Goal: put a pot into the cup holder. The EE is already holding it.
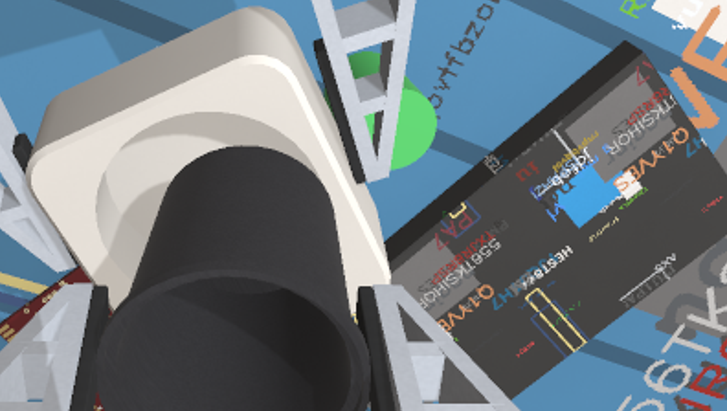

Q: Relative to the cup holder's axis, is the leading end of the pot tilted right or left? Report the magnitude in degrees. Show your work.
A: Leading end at [247, 223]
30 mm back along its center line: [236, 338]
If it were straight, that would be at [249, 340]
The difference has a component of 12.7 px left
At about 7.27 px/mm, that's 12.7 / 7.27 = 1.7 mm
Its back end leans asin(1.7 / 30) = 3° that way, so its leading end points right
Final answer: 3° right
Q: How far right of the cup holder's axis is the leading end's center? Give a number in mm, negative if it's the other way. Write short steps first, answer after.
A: Leading end at [247, 223], cup holder at [211, 216]
Gap along the axis ≈ 11.2 mm
Pushed straight in, it lands at [246, 188]
Its miss has a component of 35.1 px right
Scale that way ≈ 5.85 px/mm
Offset = 35.1 / 5.85 = 6.0 mm
Final answer: 6.0
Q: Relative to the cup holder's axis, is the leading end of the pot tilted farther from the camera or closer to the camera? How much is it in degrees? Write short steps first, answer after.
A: Leading end at [247, 223]
30 mm back along its center line: [236, 338]
If it were straight, that would be at [249, 340]
The difference has a component of 1.9 px closer to the camera
At about 5.69 px/mm, that's 1.9 / 5.69 = 0.3 mm
Its back end leans asin(0.3 / 30) = 1° that way, so its leading end points farther from the camera
Final answer: 1° farther
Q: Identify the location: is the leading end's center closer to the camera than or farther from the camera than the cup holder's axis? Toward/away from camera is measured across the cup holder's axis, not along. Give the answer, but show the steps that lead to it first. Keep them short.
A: Leading end at [247, 223], cup holder at [211, 216]
Gap along the axis ≈ 11.2 mm
Pushed straight in, it lands at [246, 188]
Its miss has a component of 27.8 px closer to the camera
Scale that way ≈ 5.01 px/mm
Offset = 27.8 / 5.01 = 5.5 mm
Final answer: Closer
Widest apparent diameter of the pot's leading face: 175 px
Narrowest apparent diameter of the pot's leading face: 148 px
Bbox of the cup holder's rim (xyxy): [96, 111, 326, 307]
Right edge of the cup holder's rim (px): [326, 217]
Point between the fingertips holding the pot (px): [232, 298]
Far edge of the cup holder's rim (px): [211, 308]
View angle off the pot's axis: 32°
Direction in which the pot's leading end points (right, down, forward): [0.07, -0.57, 0.82]
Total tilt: 3°
